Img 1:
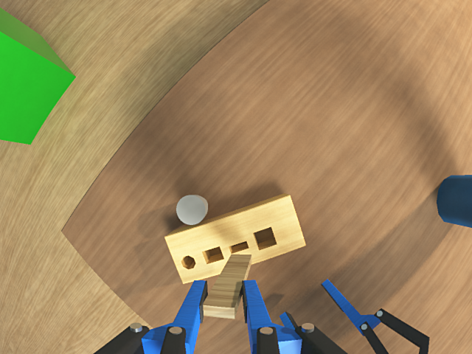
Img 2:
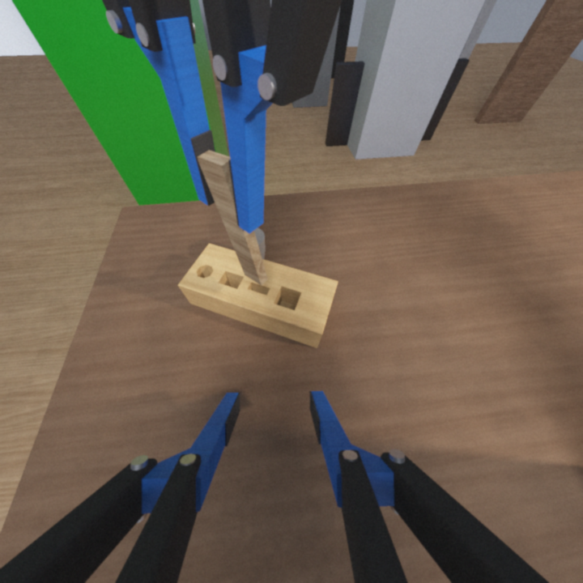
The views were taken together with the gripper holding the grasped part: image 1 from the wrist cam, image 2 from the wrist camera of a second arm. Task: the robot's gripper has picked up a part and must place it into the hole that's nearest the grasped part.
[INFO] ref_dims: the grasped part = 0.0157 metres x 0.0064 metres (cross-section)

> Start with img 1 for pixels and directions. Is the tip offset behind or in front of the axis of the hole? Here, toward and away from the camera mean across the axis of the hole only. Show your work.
Img 1: tip at (241, 258), hole at (238, 247)
Img 2: tip at (256, 277), hole at (258, 288)
Let g be the gap along the axis, d the offset away from img 1's camera, and s the offset to the right in img 1
s ≈ 3.0 mm
In img 1 it looks 8.1 mm out along the axis: 0.27 g + 0.96 d - 0.02 s = 8.1
In img 2 it looks 8.0 mm out along the axis: 0.55 g - 0.47 d - 0.69 s = 8.0
Solving: g = 20.6 mm, d = 2.7 mm
So: Behind
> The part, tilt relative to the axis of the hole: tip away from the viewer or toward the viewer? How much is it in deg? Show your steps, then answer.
If it were straight, the part would be seen about 18° from end-on
It's seen about 22° from end-on
Its tail end leans 22 - 18 = 4° away from the viewer, so its tip points toward the viewer
So: Toward, 4°
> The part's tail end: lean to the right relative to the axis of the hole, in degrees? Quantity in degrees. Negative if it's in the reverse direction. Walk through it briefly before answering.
Tip at (241, 258)
50 mm back along its center line: (229, 287)
If it were straight, that would be at (239, 284)
The difference has a component of 10.0 px to the left
At about 1.74 px/mm, that's 10.0 / 1.74 = 5.7 mm
Its tail end leans asin(5.7 / 50) = 7° that way, so its tip points to the right
So: -7
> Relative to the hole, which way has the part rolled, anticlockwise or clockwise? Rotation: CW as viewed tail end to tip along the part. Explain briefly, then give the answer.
Across its tip, its midline runs from (231, 257) to (251, 258)
Matched to the hole, that would run from (232, 260) to (251, 255)
So it's rolled about 19° clockwise
So: Clockwise
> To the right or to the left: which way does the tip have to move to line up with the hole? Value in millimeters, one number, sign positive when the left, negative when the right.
3.0
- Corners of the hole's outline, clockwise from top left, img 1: (228, 246), (246, 240), (249, 248), (231, 253)
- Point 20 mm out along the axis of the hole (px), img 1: (238, 254)
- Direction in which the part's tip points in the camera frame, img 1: [0.16, -0.03, 0.99]
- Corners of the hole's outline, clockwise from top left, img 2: (251, 282), (270, 288), (266, 295), (247, 289)
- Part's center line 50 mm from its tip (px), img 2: (234, 215)
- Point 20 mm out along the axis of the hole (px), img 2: (256, 272)
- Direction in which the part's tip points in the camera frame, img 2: [0.11, 0.58, 0.81]
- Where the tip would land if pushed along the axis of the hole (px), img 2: (258, 293)
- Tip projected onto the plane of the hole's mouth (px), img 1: (242, 250)
